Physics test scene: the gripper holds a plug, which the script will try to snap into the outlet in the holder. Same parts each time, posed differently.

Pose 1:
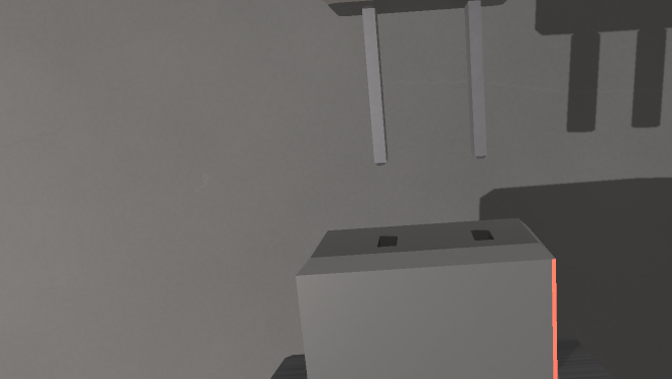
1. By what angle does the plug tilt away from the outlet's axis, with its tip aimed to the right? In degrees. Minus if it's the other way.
0
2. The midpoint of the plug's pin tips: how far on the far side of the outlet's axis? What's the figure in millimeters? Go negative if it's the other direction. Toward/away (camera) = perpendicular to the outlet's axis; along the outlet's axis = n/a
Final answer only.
0
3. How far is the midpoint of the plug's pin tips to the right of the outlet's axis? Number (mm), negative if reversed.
0
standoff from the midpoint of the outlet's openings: 10 mm

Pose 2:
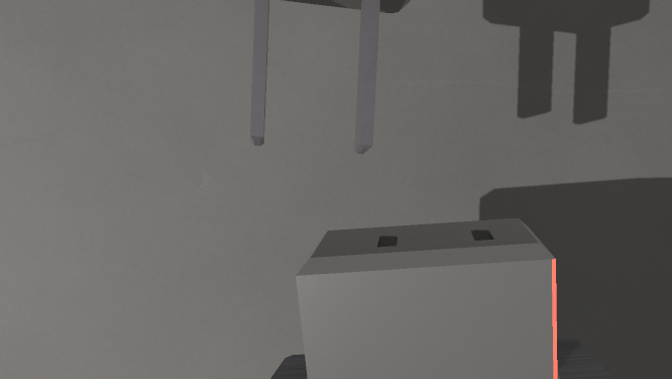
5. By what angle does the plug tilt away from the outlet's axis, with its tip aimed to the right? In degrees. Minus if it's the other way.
-8
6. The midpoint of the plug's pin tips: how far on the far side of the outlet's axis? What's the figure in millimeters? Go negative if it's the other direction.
-6
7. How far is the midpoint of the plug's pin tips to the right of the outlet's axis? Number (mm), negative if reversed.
-15
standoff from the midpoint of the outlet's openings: 13 mm

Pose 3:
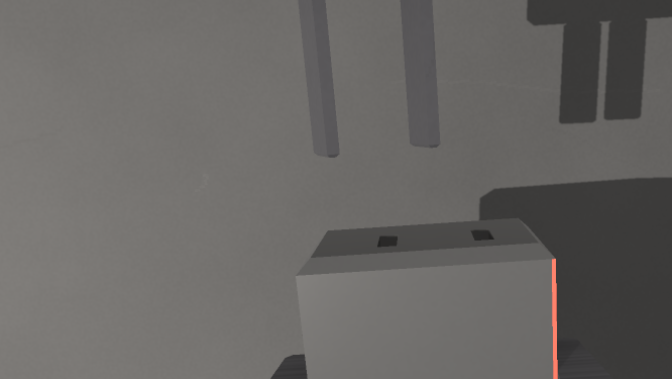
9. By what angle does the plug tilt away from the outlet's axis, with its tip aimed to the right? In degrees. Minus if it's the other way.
0
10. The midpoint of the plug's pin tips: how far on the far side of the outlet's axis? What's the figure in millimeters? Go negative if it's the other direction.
-6
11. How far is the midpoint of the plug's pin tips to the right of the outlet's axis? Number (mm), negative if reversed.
-7
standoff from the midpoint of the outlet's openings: 12 mm

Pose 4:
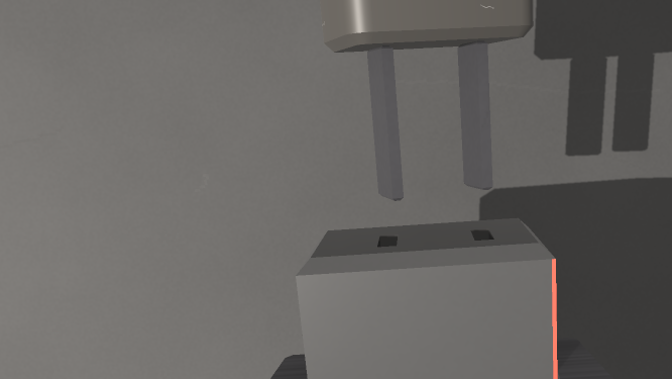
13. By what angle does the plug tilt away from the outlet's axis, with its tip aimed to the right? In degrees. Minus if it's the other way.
0
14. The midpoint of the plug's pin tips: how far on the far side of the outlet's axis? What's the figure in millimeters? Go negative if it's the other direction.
2
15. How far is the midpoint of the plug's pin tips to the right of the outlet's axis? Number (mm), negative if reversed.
0
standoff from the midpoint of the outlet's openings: 6 mm

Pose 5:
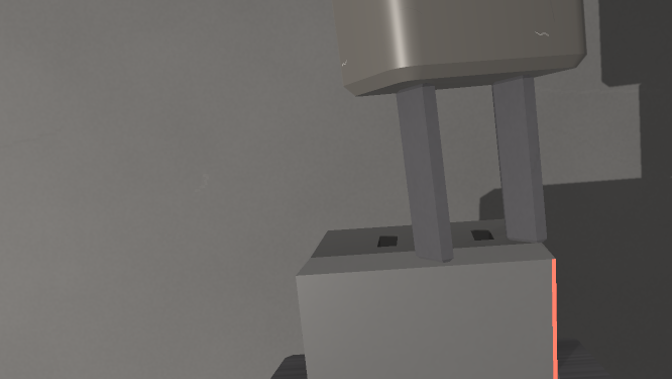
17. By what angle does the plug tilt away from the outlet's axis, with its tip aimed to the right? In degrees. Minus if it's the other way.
3
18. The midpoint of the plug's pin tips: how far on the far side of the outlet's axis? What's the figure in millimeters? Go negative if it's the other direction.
-12
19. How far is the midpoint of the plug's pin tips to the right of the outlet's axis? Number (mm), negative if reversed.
6
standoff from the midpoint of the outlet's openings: 1 mm

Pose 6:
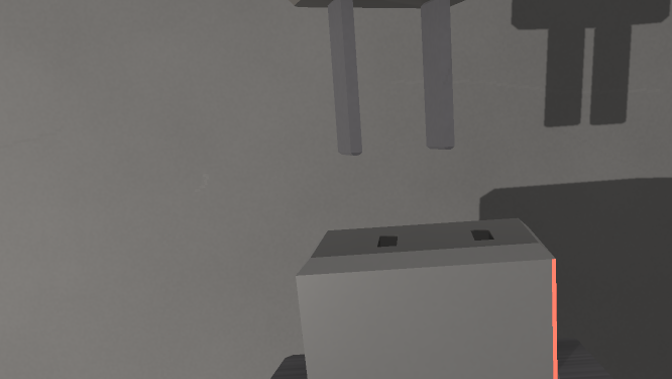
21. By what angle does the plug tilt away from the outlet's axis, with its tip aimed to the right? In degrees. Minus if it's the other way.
-1
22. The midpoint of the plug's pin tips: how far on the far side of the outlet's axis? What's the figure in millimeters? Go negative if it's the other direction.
2
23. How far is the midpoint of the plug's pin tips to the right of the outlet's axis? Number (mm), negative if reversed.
-4
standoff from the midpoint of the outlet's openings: 12 mm

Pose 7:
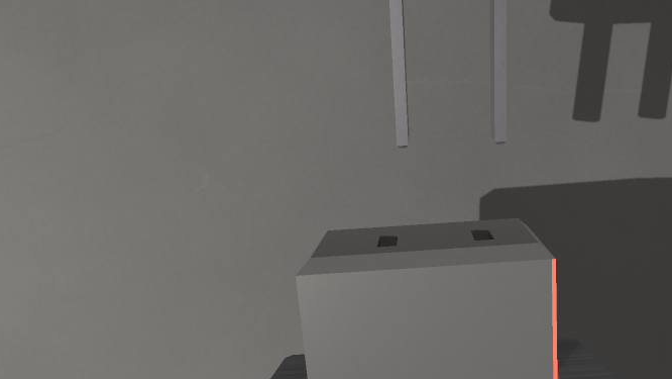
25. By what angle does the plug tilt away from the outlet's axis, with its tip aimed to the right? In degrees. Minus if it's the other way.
-1
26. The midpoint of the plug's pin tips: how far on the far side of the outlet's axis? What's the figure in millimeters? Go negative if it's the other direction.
3
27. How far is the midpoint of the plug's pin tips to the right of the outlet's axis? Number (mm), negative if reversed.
3
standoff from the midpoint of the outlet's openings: 12 mm

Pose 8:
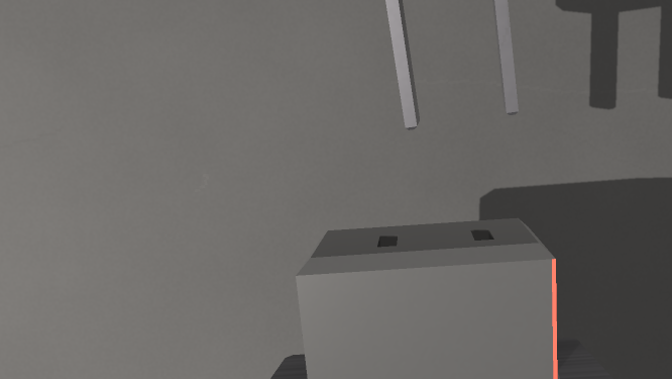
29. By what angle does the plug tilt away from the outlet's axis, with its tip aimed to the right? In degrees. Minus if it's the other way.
5
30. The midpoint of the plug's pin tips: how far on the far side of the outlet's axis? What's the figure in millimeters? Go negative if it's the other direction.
0
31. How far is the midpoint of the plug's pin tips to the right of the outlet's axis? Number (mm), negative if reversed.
4
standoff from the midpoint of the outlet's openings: 15 mm
